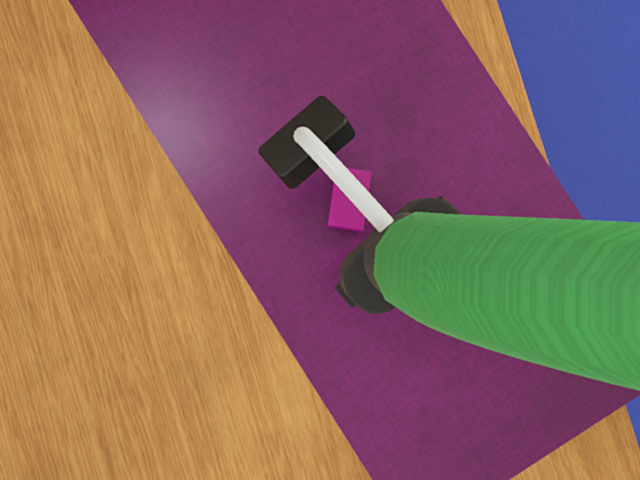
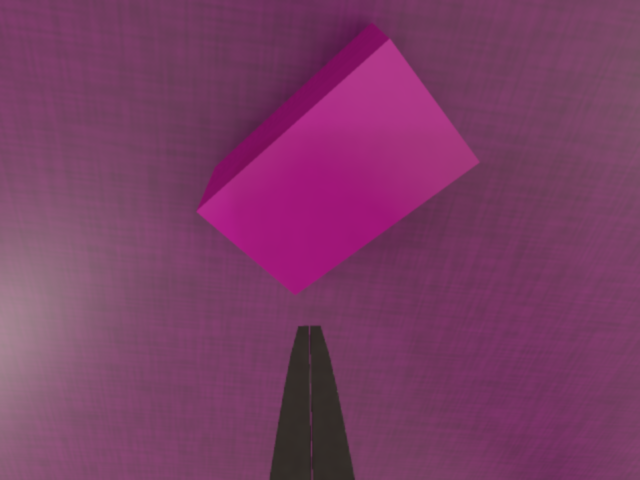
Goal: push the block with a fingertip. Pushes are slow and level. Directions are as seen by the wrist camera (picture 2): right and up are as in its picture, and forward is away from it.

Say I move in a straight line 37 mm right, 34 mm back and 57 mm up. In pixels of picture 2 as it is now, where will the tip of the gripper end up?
(472, 117)

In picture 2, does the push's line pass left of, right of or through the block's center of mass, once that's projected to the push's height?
Right of it

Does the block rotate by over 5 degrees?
Yes.

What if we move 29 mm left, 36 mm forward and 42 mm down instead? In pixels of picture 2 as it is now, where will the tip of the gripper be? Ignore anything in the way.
(235, 430)

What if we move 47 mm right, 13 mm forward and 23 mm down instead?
(453, 401)

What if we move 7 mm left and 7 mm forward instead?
(287, 335)
